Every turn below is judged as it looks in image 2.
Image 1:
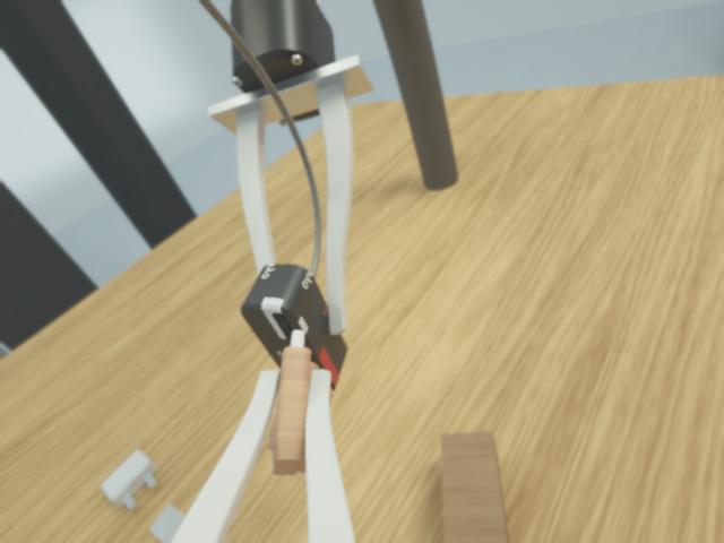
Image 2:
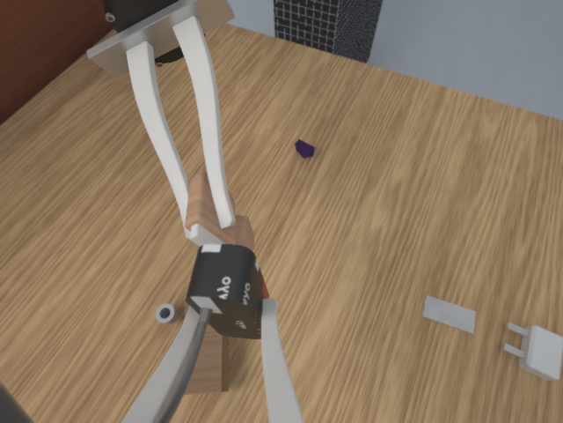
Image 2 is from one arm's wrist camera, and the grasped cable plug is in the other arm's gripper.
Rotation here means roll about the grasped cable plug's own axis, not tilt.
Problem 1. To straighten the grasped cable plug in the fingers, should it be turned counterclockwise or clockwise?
Clockwise
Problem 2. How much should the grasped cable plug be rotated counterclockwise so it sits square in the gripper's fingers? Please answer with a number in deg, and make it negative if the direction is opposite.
-11
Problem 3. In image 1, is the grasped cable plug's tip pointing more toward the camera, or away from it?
Away
